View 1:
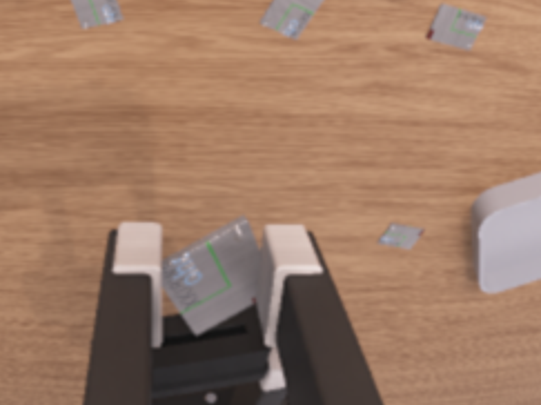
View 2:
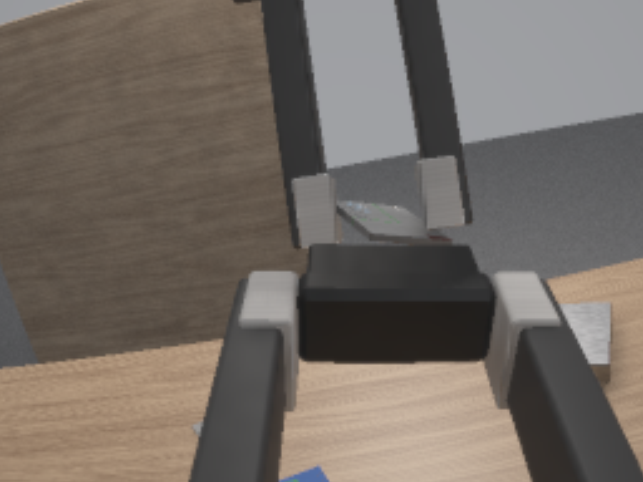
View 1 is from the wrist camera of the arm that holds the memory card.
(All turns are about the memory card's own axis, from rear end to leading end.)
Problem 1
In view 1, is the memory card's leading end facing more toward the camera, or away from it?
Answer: Away
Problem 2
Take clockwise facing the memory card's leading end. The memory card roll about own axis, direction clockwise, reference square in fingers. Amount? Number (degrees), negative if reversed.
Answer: 22
